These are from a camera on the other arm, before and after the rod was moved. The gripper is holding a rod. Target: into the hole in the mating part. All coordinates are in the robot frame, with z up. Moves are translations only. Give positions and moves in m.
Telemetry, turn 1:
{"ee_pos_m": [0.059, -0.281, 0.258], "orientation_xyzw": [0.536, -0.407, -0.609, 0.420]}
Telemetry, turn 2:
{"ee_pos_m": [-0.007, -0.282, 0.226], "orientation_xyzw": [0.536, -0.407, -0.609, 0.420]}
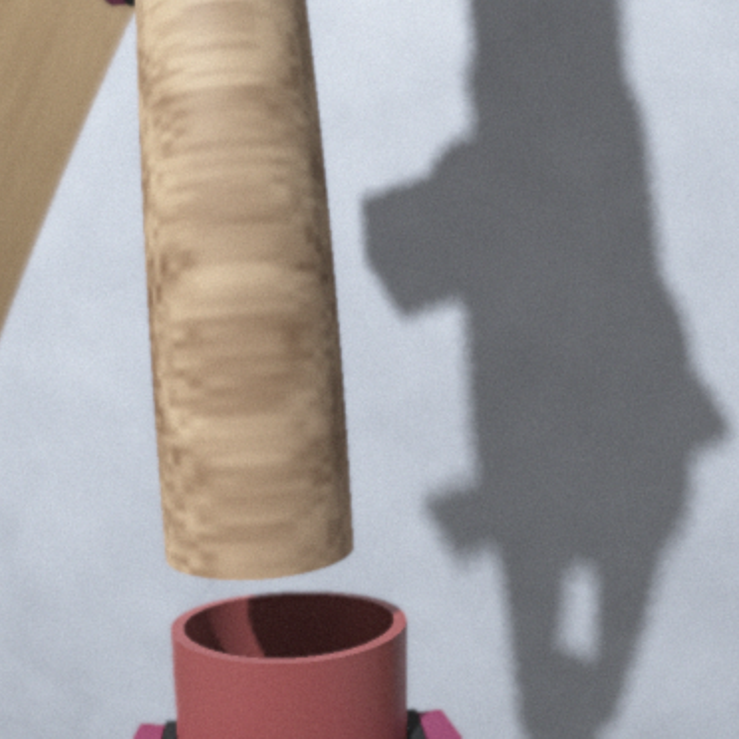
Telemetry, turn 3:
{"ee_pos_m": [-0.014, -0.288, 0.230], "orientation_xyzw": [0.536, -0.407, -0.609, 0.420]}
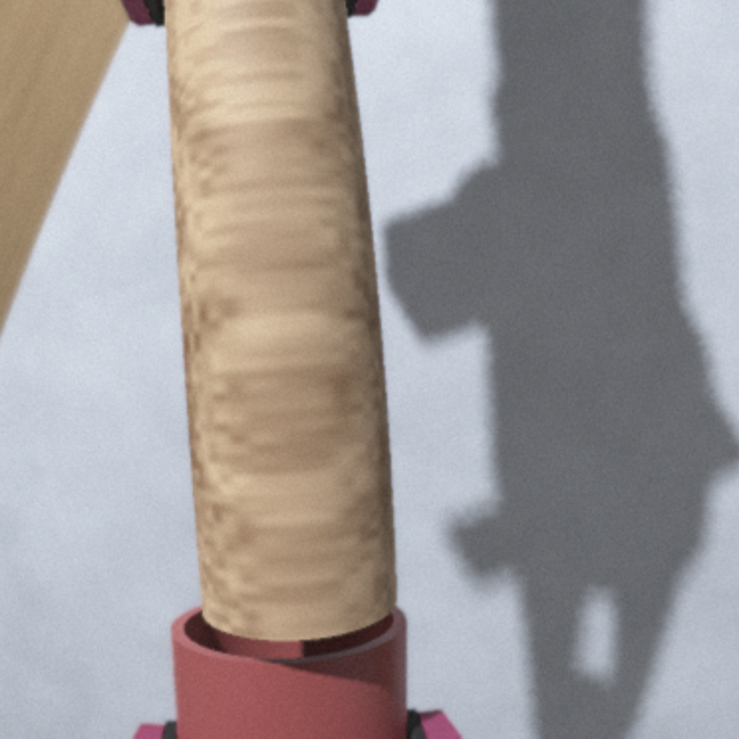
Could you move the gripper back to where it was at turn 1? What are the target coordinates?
[0.059, -0.281, 0.258]
